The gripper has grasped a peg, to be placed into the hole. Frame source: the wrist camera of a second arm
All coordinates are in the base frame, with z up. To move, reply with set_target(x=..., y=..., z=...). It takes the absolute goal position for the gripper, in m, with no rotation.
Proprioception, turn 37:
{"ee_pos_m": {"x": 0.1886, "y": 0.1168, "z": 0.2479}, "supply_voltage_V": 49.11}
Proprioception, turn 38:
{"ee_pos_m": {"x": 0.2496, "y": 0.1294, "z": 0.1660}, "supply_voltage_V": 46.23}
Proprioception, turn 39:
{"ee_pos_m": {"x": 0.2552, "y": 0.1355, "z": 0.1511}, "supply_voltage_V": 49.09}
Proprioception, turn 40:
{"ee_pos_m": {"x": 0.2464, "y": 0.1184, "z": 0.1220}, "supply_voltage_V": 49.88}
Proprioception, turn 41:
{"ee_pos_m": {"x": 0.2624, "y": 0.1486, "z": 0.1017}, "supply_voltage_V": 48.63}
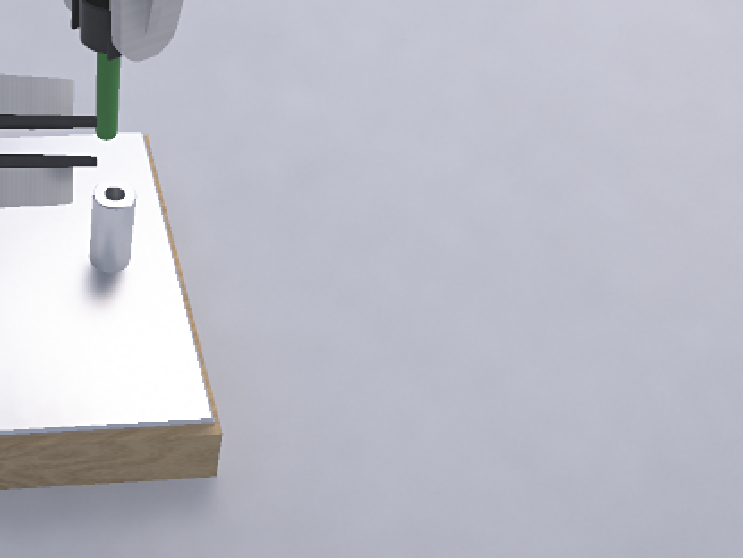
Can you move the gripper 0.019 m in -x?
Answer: set_target(x=0.2434, y=0.1486, z=0.1017)
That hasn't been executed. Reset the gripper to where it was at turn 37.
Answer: set_target(x=0.1886, y=0.1168, z=0.2479)
